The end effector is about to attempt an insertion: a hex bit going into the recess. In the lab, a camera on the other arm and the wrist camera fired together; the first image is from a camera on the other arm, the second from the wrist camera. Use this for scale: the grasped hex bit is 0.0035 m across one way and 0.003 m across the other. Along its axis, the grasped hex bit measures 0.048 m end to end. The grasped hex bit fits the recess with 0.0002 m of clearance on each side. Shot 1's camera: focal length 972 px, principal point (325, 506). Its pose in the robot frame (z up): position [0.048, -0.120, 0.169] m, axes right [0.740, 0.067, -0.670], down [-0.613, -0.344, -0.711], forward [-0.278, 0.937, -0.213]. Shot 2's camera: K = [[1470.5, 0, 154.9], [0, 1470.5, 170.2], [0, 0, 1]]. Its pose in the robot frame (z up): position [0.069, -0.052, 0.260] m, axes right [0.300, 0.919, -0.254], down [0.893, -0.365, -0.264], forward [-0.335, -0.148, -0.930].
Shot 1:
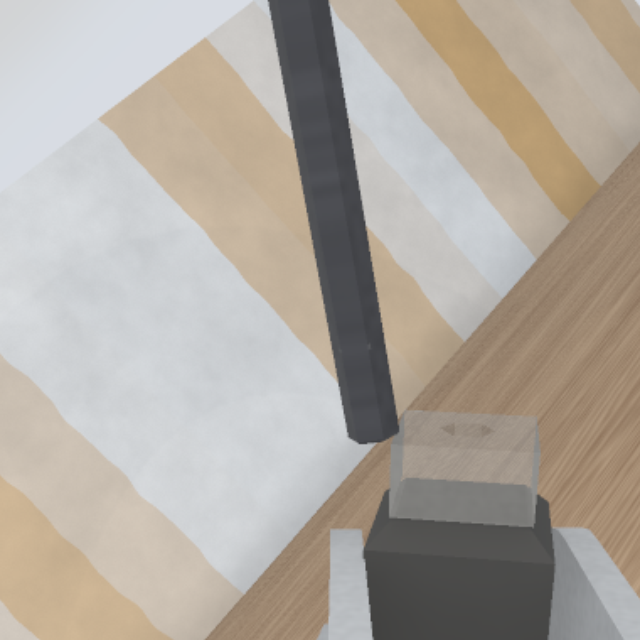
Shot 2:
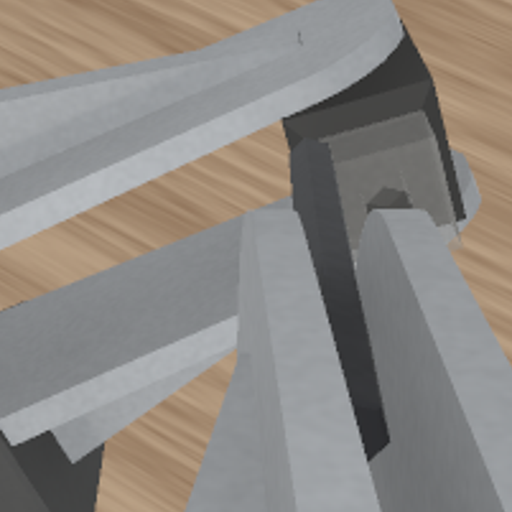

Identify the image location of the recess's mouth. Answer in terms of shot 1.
(467, 429)

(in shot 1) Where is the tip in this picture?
(374, 437)

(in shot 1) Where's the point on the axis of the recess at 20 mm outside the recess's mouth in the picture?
(485, 122)

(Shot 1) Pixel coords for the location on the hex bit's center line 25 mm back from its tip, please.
(302, 26)

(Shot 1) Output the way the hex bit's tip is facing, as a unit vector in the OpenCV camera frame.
[0.18, 0.92, 0.34]

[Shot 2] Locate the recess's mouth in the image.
(389, 209)

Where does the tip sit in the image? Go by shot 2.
(311, 159)

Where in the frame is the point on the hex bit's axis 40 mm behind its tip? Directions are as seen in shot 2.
(340, 360)

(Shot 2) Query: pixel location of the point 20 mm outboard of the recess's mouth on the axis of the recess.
(440, 346)

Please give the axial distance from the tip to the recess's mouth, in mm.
0 mm

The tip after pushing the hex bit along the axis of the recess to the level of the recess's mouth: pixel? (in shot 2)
(310, 156)

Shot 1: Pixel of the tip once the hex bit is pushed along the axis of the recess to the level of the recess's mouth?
(374, 443)

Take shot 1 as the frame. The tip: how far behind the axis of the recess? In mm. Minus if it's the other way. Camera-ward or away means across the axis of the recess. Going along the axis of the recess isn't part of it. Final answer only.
-4

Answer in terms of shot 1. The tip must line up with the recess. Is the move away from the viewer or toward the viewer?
Away

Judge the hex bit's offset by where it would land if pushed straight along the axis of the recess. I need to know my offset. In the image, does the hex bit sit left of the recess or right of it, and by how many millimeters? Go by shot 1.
Left of it, 6 mm

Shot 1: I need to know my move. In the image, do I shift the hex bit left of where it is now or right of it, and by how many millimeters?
Right of it, 6 mm

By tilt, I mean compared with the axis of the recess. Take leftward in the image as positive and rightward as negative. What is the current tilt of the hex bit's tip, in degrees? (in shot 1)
-11°
